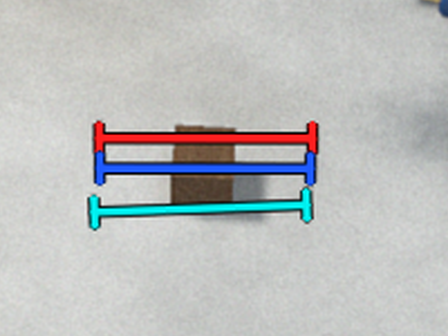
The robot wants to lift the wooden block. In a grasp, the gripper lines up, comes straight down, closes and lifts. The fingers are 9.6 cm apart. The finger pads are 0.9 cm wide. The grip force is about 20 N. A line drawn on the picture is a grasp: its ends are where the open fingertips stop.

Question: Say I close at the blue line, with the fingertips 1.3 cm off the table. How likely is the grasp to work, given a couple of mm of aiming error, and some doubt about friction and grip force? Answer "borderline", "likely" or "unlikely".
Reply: likely
